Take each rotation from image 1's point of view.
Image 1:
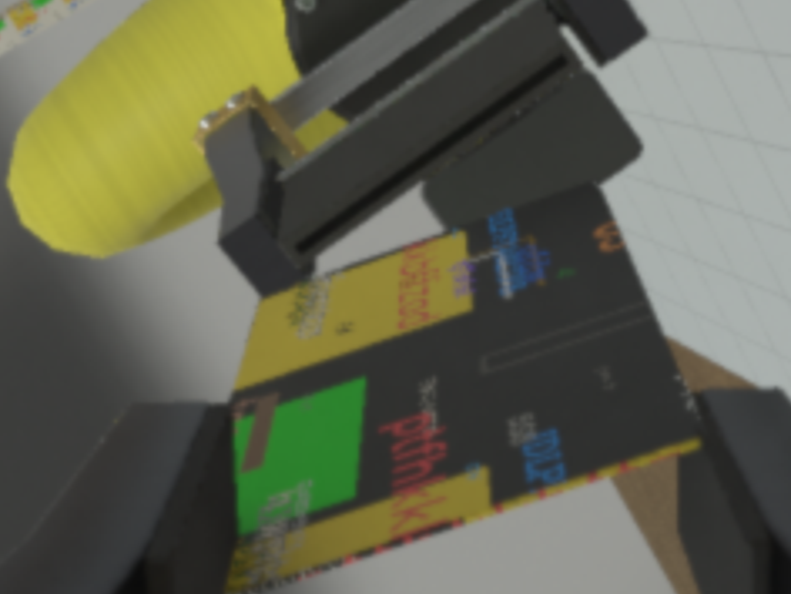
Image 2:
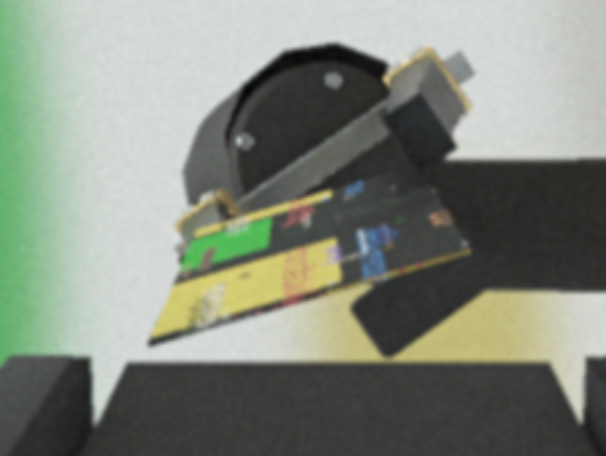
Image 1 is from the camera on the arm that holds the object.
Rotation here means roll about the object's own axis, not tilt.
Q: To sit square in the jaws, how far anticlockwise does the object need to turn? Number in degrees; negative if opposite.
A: -18
